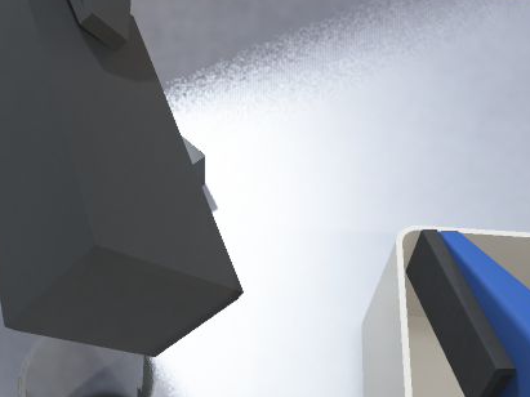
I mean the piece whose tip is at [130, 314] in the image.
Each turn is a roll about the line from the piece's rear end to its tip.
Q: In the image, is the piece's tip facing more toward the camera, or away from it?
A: toward
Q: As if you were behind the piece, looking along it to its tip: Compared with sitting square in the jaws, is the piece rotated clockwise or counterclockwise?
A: clockwise
